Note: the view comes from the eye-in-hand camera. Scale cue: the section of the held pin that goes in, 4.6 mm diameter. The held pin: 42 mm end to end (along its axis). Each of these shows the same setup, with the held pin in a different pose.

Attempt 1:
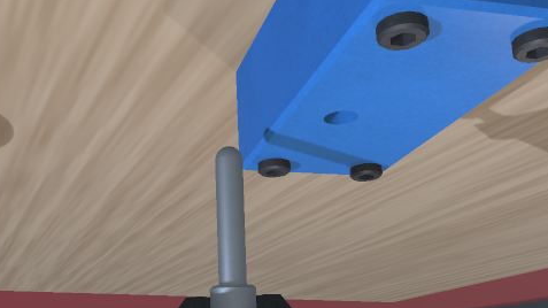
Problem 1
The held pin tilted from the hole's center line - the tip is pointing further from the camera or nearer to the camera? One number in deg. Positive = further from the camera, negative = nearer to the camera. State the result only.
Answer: -6

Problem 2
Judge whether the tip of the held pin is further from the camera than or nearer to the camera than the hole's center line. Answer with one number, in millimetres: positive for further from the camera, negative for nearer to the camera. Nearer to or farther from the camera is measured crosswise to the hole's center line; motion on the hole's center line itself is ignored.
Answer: +0.2

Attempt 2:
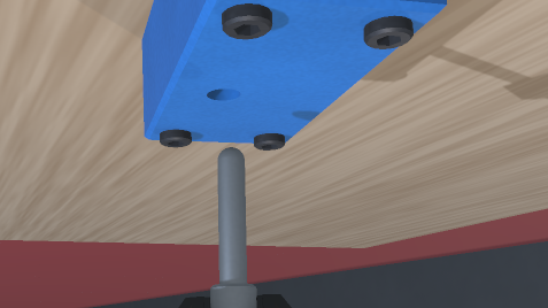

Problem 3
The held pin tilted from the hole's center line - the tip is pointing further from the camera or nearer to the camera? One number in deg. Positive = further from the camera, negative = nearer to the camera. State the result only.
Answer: +1

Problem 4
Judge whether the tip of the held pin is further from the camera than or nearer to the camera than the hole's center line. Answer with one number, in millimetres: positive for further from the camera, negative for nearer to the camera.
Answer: +1.5

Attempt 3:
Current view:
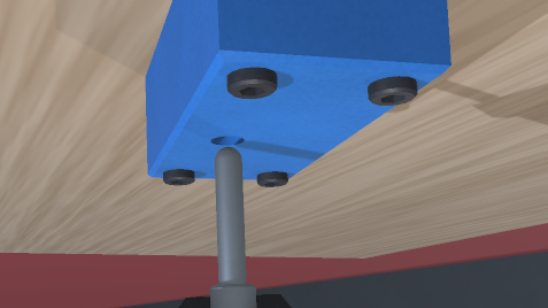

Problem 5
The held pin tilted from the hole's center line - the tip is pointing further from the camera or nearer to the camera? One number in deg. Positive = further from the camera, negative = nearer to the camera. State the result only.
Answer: 0

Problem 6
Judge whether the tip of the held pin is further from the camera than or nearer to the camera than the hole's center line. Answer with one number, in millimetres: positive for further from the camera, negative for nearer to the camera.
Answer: 0.0

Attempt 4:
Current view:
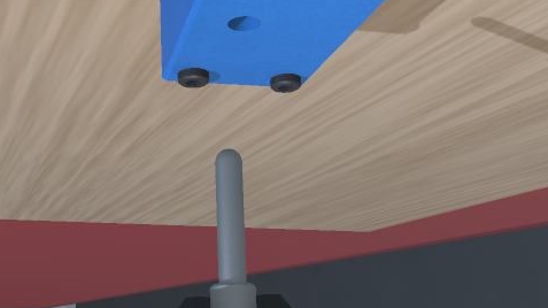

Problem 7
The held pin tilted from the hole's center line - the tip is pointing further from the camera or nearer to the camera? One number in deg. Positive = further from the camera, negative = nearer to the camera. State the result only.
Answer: +3

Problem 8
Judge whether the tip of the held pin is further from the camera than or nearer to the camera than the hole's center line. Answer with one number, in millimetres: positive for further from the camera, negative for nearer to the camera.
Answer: +2.0

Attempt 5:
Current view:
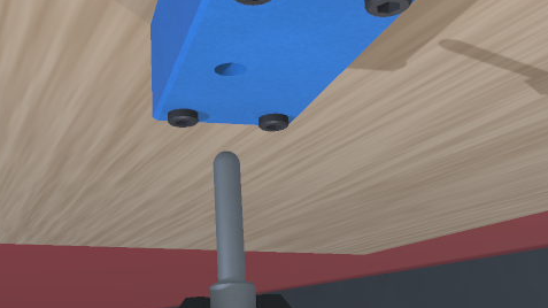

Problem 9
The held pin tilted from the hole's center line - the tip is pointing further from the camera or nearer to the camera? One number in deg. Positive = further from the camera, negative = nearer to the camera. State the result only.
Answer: +5

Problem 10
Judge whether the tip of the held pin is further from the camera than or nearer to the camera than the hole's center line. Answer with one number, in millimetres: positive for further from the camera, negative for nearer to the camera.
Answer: 0.0

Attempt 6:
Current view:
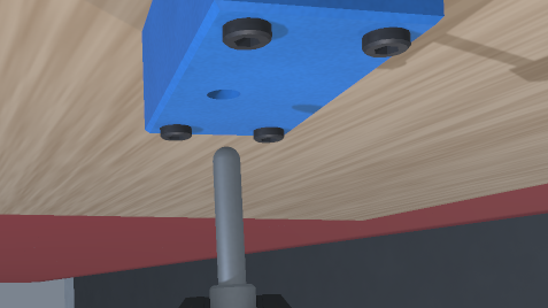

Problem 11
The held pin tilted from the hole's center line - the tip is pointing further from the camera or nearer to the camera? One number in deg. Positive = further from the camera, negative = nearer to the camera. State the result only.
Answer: +2

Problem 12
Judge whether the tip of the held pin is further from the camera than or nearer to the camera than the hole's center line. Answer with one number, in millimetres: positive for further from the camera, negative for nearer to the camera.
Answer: -1.1

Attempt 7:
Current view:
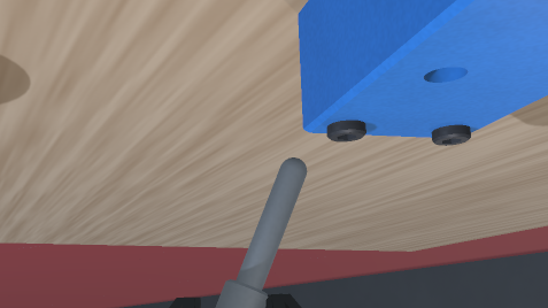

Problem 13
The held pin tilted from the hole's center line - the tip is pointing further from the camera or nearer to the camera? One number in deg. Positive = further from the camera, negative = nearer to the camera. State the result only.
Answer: +6

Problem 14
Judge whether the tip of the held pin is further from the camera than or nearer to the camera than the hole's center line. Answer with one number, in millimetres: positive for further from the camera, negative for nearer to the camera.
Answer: +19.8

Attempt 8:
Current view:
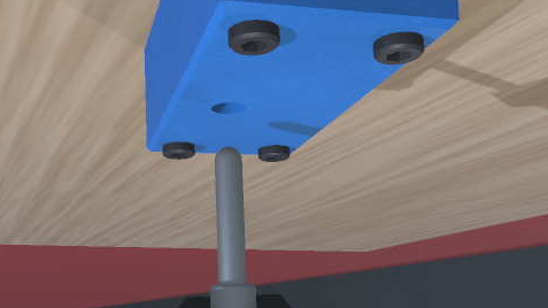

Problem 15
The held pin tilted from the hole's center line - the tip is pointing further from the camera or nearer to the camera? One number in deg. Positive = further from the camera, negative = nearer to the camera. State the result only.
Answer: 0

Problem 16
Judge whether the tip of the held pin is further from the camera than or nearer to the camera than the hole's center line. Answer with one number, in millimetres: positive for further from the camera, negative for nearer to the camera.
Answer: +3.1
